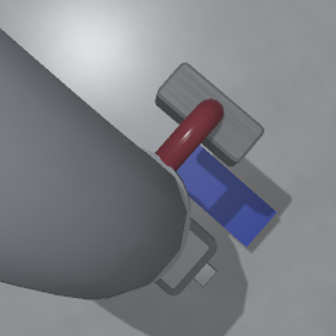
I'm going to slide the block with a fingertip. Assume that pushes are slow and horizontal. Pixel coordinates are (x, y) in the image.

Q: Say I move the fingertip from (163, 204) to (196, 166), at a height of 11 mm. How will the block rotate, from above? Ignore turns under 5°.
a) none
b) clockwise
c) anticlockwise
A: b
